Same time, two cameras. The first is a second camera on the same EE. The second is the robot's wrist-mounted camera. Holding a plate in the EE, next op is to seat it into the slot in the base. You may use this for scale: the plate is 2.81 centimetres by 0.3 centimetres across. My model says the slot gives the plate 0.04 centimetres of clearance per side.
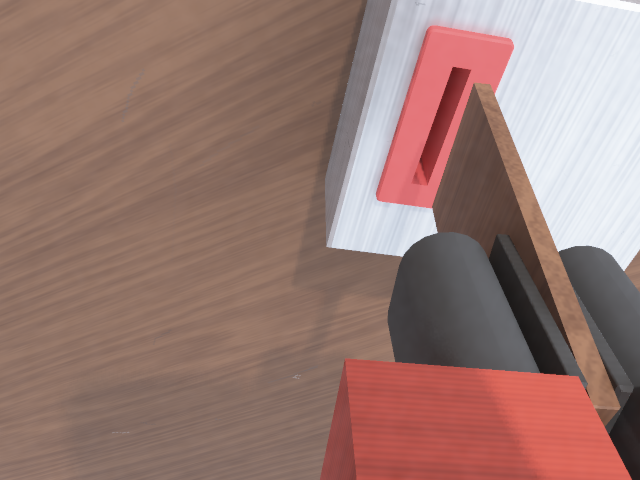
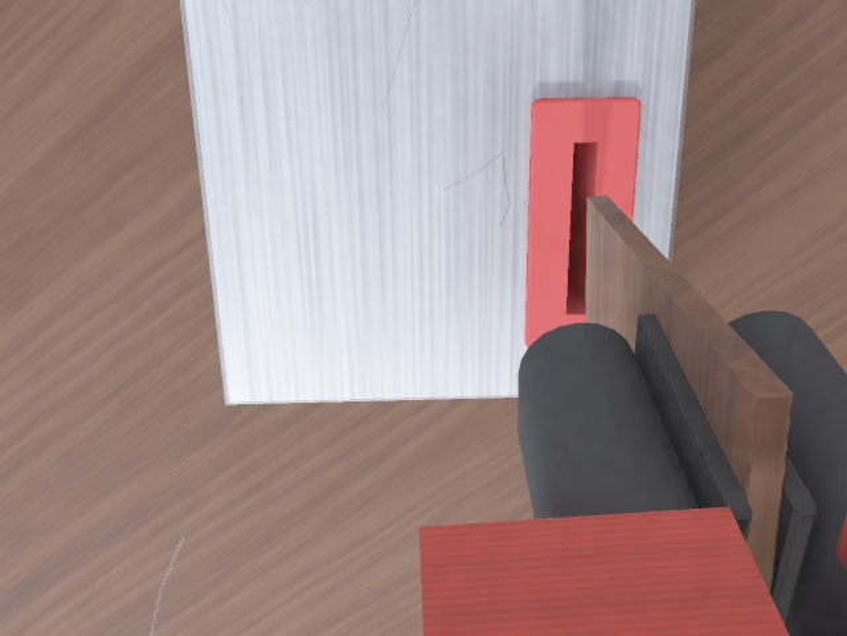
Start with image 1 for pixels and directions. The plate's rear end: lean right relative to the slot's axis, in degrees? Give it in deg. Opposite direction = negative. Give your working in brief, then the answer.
Leading end at [458, 149]
20 mm back along its center line: [479, 221]
If it were straight, that would be at [479, 221]
The difference has a component of 0.6 px right
At about 6.3 px/mm, that's 0.6 / 6.3 = 0.1 mm
Its rear end leans asin(0.1 / 20) = 0° that way
Answer: 0
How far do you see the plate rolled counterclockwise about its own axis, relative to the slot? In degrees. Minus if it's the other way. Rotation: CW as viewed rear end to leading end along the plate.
2
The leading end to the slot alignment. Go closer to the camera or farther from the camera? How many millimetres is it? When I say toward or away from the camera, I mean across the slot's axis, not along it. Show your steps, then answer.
Image 1: leading end at [458, 149], slot at [439, 130]
Image 2: leading end at [595, 287], slot at [581, 231]
Let g be the gap along the axis, d the offset away from image 1's camera, and s the offset to the right in image 1
s ≈ 2.7 mm
In image 1 it looks 4.3 mm out along the axis: 0.58 g + 0.82 d - 0.01 s = 4.3
In image 2 it looks 8.1 mm out along the axis: 0.33 g - 0.94 d - 0.1 s = 8.1
Solving: g = 13.4 mm, d = -4.2 mm
Answer: 4.2 mm farther
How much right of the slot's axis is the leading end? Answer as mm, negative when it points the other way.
2.7
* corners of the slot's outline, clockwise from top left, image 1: [452, 66], [471, 69], [427, 185], [411, 183]
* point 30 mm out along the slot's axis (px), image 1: [464, 228]
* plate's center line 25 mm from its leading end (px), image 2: [637, 355]
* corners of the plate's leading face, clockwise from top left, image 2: [586, 196], [607, 195], [603, 372], [584, 373]
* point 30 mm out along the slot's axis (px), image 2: [626, 293]
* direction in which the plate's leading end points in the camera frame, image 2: [-0.02, -0.36, 0.93]
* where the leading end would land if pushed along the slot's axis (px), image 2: [578, 260]
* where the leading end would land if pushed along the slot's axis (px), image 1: [447, 110]
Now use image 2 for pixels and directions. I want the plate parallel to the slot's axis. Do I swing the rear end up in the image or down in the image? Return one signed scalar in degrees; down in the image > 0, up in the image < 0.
0
